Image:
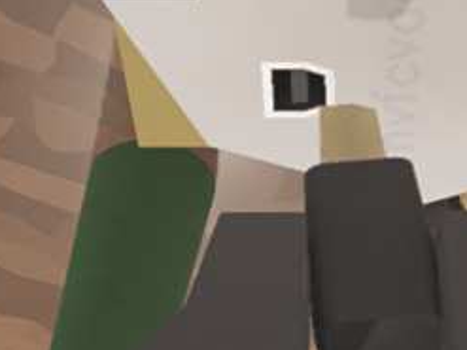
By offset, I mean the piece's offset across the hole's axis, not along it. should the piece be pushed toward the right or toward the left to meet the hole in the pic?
toward the left

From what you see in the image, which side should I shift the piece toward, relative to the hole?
The left

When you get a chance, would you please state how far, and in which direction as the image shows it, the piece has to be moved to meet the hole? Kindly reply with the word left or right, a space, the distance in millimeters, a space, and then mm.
left 7 mm

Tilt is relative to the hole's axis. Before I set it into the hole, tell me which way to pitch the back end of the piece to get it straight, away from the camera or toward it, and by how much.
Away from the camera by 6°

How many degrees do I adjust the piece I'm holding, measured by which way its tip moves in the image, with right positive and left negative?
6°

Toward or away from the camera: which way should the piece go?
Away from the camera
